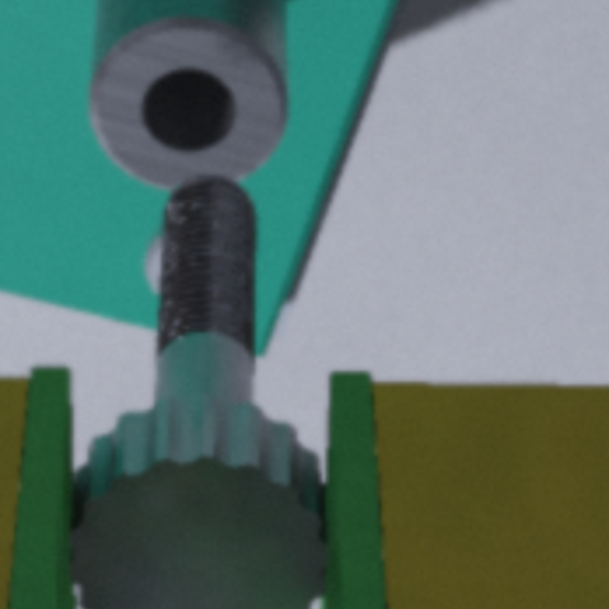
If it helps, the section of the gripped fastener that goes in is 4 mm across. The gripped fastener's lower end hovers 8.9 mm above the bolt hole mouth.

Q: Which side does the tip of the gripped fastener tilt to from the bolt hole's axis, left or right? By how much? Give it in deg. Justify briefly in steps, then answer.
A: Tip at (210, 212)
20 mm back along its center line: (201, 493)
If it were straight, that would be at (206, 493)
The difference has a component of 5.7 px left
At about 26.94 px/mm, that's 5.7 / 26.94 = 0.2 mm
Its tail end leans asin(0.2 / 20) = 1° that way, so its tip points right
Answer: 1 degree right
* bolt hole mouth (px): (188, 110)
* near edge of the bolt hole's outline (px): (189, 68)
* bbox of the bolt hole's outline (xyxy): [141, 68, 236, 151]
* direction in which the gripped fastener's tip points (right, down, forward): [0.00, -0.60, 0.80]
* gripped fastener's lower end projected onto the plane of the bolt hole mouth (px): (211, 108)
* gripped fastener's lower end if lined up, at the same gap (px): (186, 214)
